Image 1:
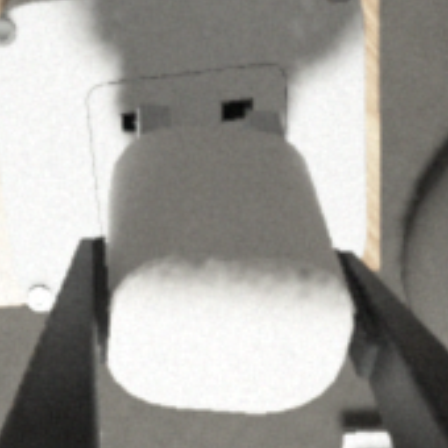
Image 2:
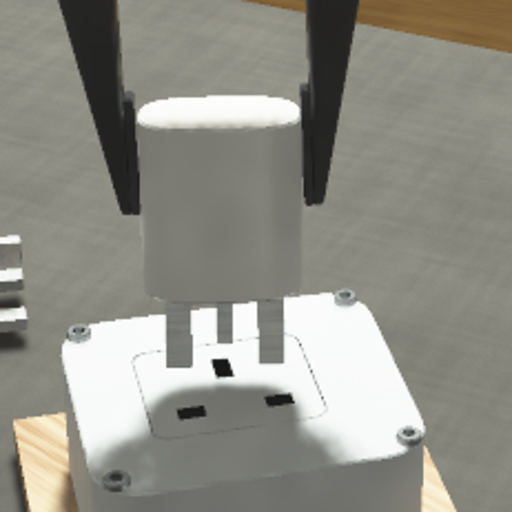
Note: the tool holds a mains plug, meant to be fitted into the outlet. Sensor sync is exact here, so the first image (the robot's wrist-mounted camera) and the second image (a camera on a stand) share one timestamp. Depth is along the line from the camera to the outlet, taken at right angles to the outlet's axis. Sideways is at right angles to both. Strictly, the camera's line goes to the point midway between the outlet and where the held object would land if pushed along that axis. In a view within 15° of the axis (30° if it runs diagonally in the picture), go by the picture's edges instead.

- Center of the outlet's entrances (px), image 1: [189, 157]
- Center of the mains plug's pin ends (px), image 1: [200, 155]
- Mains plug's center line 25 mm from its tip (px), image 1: [209, 220]
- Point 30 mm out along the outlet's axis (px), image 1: [203, 199]
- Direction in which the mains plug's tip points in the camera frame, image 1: [0.09, -0.58, 0.81]
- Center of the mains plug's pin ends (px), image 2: [225, 350]
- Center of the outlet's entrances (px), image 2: [228, 384]
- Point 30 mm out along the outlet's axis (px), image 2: [226, 283]
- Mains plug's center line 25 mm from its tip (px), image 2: [223, 253]
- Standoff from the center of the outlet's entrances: 13.3 mm
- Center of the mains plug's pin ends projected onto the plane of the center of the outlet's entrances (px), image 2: [226, 394]
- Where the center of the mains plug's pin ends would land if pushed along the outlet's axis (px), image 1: [194, 139]

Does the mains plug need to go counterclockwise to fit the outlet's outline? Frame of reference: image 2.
Yes

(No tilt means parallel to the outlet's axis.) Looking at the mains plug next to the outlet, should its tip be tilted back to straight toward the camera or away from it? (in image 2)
Its tip should be tilted back away from the camera.

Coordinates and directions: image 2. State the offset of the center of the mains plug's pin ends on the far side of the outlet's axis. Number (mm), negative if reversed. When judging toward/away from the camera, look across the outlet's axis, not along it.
-4.1

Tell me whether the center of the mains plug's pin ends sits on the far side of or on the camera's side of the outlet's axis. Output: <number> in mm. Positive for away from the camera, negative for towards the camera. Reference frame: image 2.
-4.1

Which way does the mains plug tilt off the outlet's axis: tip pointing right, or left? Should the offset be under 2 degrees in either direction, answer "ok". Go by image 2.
ok

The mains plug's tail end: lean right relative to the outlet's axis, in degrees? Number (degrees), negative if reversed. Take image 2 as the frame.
0
